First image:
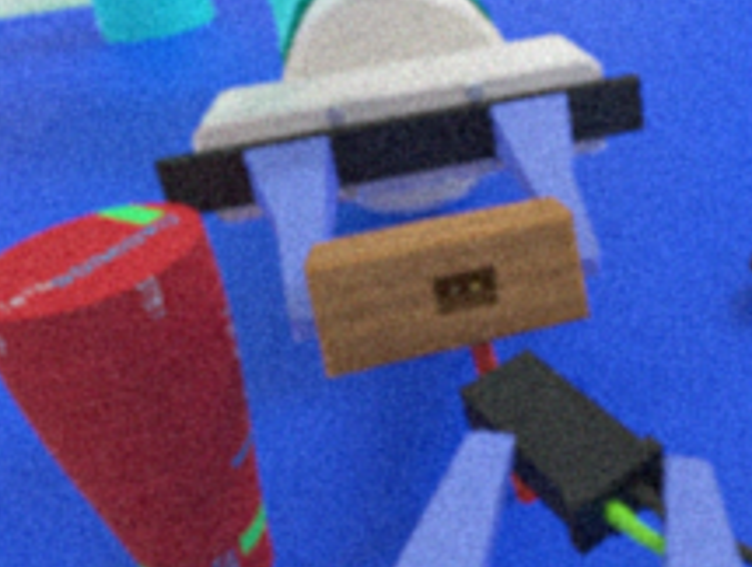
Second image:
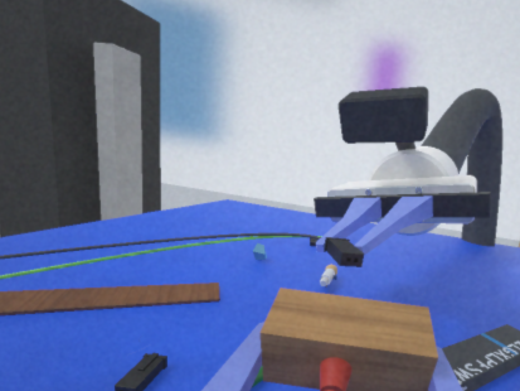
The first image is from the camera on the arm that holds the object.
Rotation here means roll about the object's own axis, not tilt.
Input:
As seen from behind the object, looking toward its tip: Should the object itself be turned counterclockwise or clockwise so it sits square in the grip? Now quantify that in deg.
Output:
16 degrees clockwise
